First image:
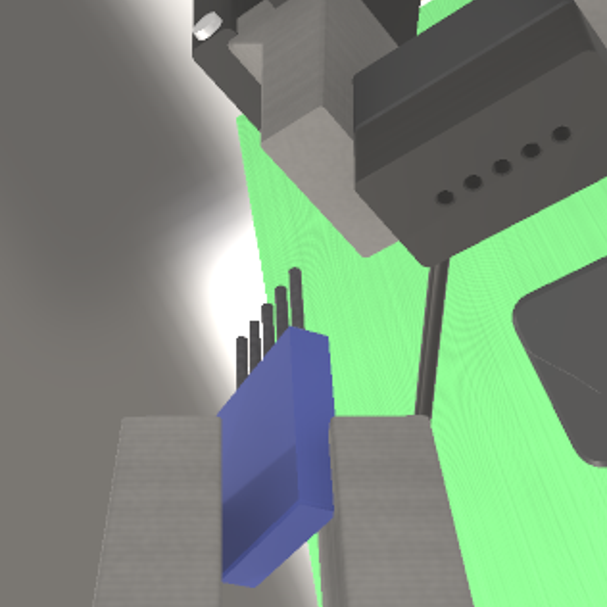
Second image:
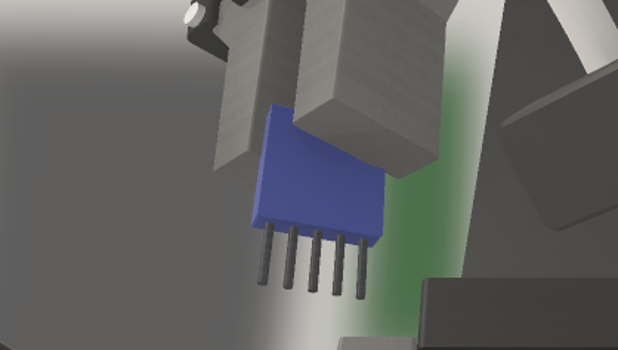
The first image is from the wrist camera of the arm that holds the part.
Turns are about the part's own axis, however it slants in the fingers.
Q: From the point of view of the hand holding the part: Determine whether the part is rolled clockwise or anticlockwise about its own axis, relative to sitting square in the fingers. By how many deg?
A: clockwise, 23.9°
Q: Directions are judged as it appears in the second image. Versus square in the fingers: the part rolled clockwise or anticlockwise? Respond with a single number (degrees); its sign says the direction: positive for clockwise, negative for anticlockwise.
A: -23.9
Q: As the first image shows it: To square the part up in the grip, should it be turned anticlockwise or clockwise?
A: anticlockwise
